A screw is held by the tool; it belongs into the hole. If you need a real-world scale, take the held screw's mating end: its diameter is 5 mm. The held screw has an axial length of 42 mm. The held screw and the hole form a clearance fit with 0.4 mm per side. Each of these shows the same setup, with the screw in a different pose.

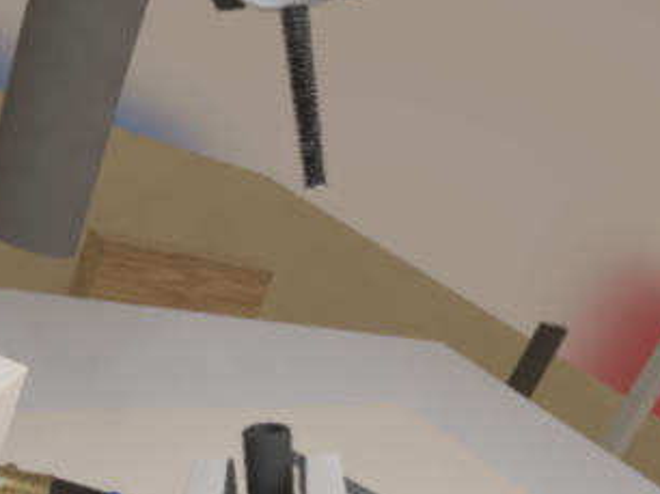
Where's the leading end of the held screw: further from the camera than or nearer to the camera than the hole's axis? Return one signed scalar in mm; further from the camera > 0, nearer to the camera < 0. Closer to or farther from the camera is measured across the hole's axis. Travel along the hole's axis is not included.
+4
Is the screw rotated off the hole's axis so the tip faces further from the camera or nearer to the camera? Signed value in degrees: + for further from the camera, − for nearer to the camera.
-3
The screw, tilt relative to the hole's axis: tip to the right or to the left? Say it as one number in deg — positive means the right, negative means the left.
+5
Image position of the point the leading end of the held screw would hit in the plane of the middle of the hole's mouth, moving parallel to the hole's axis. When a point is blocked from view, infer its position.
(325, 419)

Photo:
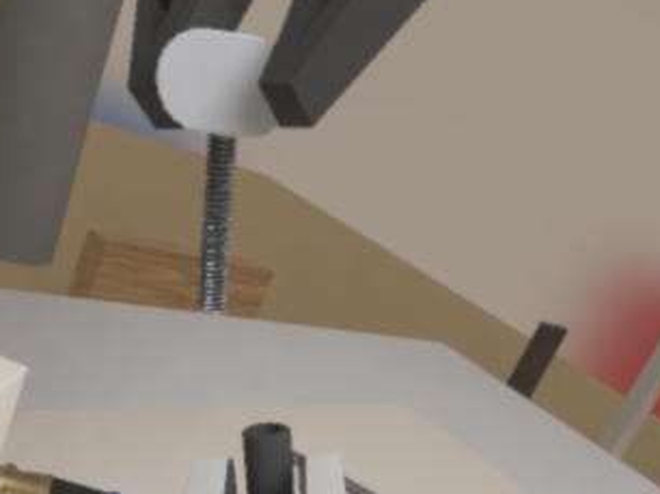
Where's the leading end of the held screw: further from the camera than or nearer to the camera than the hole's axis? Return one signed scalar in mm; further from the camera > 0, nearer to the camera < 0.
-4
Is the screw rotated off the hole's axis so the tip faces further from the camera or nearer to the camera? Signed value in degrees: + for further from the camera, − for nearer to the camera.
+6
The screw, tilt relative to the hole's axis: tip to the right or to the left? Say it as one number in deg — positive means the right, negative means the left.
-9
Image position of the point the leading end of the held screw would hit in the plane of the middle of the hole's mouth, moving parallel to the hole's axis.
(221, 440)

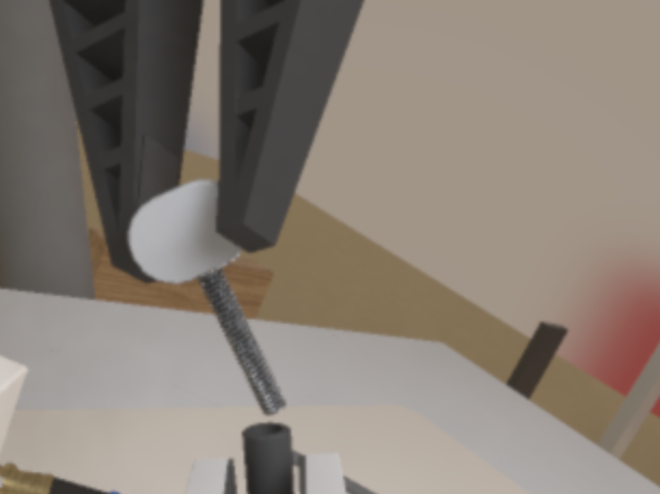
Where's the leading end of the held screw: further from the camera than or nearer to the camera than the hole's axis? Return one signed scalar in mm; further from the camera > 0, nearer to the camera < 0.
+3
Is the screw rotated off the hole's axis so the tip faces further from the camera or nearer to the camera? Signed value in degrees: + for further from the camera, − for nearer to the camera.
+5
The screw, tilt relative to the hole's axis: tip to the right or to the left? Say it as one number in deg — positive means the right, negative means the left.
+21
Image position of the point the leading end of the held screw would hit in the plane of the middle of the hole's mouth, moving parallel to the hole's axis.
(276, 423)

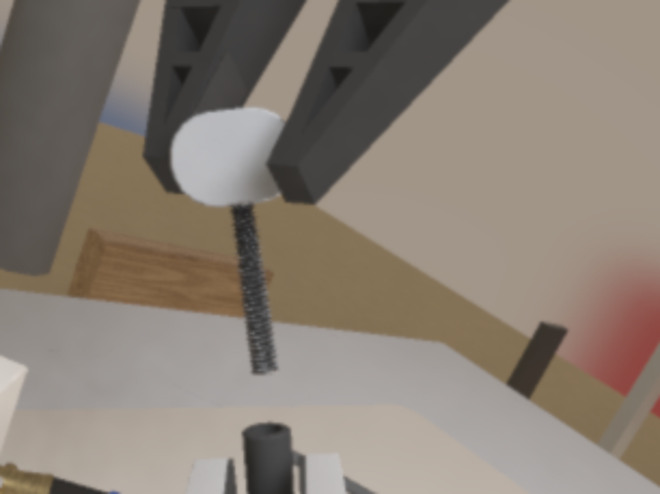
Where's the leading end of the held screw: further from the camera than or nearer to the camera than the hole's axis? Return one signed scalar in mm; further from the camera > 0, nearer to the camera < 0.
-5
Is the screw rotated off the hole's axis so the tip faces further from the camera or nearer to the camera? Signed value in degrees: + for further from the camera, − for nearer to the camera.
-4
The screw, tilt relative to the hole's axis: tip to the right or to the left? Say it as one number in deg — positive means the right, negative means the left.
+4
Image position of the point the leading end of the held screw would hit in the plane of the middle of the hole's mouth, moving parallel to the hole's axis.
(269, 438)
